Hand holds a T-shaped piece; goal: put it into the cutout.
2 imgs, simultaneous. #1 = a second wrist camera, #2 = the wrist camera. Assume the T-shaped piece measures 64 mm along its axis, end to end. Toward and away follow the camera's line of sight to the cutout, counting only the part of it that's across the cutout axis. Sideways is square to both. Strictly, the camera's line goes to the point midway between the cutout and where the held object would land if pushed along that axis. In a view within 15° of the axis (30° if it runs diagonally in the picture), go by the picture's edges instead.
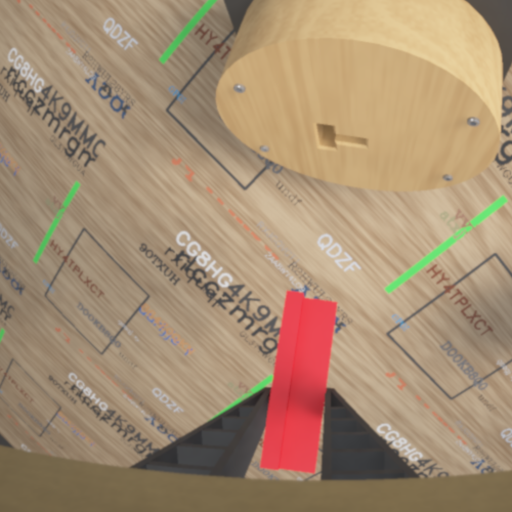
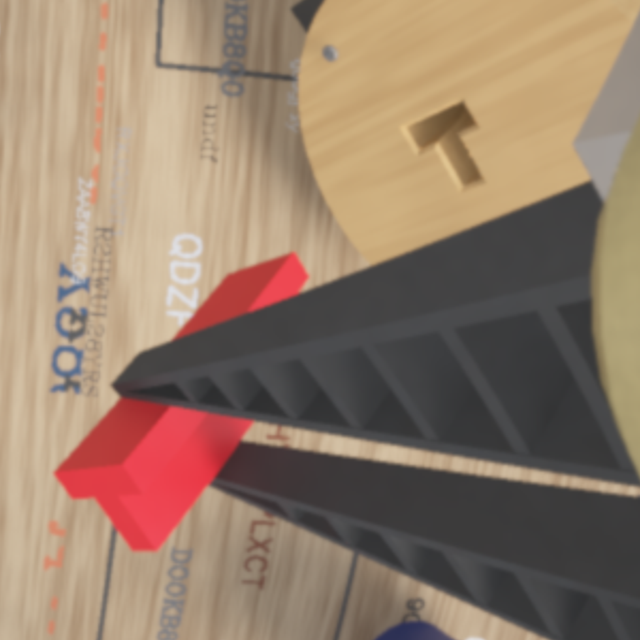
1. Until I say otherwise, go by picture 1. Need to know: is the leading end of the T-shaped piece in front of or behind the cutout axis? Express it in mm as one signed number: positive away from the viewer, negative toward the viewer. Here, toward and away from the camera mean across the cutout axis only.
12.1

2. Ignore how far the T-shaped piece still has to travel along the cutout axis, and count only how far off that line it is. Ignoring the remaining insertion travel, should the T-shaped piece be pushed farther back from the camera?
No.

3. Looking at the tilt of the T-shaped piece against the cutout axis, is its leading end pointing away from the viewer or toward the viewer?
Away

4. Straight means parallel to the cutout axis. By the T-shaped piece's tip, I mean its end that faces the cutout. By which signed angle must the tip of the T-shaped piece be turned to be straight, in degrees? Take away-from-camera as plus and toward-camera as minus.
-8°

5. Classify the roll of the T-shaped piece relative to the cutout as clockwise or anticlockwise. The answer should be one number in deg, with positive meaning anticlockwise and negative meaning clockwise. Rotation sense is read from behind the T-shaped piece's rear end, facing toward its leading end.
-4

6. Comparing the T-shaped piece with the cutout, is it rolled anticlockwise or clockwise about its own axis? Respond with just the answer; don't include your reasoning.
Clockwise

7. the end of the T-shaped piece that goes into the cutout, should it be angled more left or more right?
right

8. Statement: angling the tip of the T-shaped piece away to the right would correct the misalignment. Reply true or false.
true

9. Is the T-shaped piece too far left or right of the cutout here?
right

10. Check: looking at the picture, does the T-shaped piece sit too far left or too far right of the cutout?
Too far right
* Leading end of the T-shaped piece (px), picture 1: [312, 300]
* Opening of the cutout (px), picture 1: [341, 139]
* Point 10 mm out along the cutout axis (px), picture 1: [336, 162]
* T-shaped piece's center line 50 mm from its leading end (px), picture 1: [293, 431]
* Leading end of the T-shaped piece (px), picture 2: [282, 300]
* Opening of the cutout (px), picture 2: [452, 150]
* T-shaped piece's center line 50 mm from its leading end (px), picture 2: [159, 458]
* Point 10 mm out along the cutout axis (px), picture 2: [435, 168]
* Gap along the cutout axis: 63.0 mm
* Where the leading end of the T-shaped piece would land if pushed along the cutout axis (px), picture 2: [416, 165]
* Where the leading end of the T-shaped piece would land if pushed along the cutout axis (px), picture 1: [342, 153]

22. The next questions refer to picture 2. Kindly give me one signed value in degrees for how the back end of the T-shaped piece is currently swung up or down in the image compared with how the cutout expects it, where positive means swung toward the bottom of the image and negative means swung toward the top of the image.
+6°

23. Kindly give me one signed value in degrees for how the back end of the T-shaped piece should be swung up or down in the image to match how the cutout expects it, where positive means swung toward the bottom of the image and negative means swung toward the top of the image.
-6°
